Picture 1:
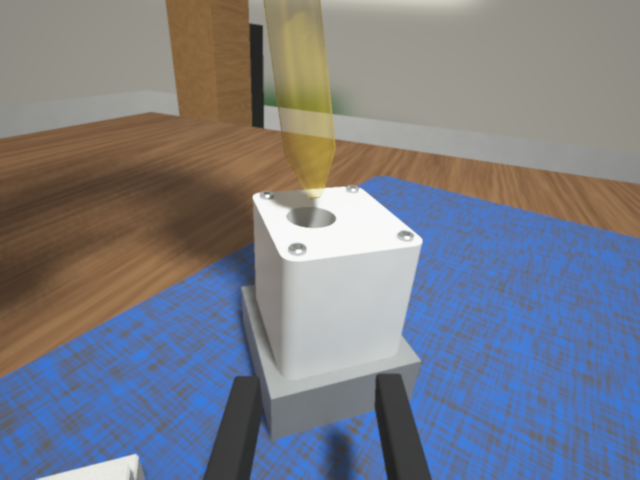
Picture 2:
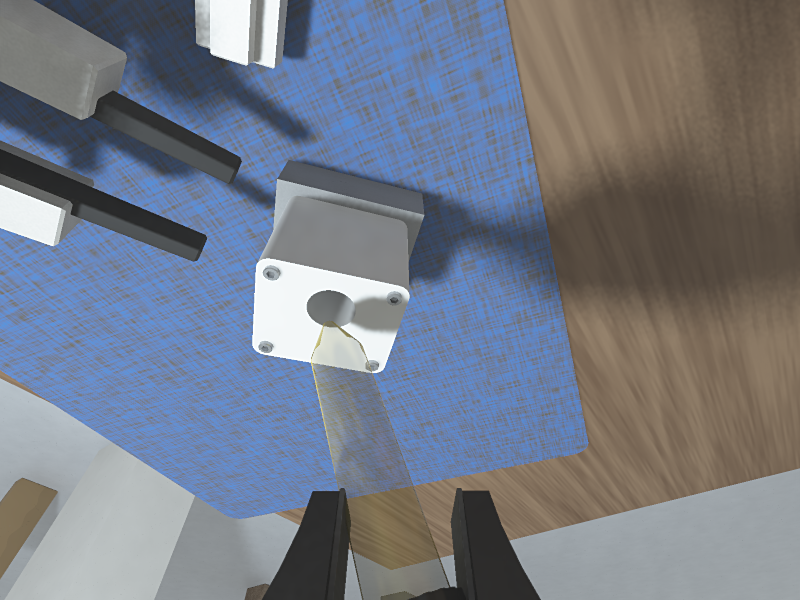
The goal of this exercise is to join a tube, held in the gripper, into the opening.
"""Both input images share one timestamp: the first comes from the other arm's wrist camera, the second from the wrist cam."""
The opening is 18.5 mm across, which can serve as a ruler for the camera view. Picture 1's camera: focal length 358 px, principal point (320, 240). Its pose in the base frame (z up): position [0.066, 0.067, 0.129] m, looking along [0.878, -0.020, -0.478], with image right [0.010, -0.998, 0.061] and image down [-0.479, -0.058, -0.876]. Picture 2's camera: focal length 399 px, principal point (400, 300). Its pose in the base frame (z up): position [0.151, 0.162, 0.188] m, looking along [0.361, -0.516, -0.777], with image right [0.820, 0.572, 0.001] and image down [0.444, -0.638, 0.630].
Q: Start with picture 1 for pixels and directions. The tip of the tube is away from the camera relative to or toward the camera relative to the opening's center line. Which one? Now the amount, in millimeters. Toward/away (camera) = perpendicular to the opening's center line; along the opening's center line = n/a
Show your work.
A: Picture 1: leading end at (315, 197), opening at (311, 216)
Picture 2: leading end at (328, 325), opening at (331, 309)
Let g be the gap along the axis, d the offset away from picture 1's camera, and s the offset to the right in picture 1
s ≈ 1.2 mm
In picture 1 it looks 6.9 mm out along the axis: 0.91 g + 0.42 d = 6.9
In picture 2 it looks 0.4 mm across the axis (right is positive): 0.94 d - 0.34 s = 0.4
Solving: g = 7.2 mm, d = 0.9 mm
=> 0.9 mm away

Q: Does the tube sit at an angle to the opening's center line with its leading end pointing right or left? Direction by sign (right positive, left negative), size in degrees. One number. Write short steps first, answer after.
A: Leading end at (315, 197)
50 mm back along its center line: (297, 45)
If it were straight, that would be at (325, 37)
The difference has a component of 28.6 px left
At about 3.24 px/mm, that's 28.6 / 3.24 = 8.8 mm
Its rear end leans asin(8.8 / 50) = 10° that way, so its leading end points right
=> +10

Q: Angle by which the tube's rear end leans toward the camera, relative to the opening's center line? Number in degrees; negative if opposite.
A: -15

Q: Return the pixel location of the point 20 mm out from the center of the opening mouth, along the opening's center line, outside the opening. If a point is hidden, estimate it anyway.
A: (314, 163)

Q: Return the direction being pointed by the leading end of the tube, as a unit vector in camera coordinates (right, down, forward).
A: [0.12, 0.97, 0.23]

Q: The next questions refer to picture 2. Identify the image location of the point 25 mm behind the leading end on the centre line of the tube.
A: (343, 376)

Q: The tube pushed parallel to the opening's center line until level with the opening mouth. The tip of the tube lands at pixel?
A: (331, 312)

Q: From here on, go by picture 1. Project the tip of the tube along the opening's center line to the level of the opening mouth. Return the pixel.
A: (314, 216)
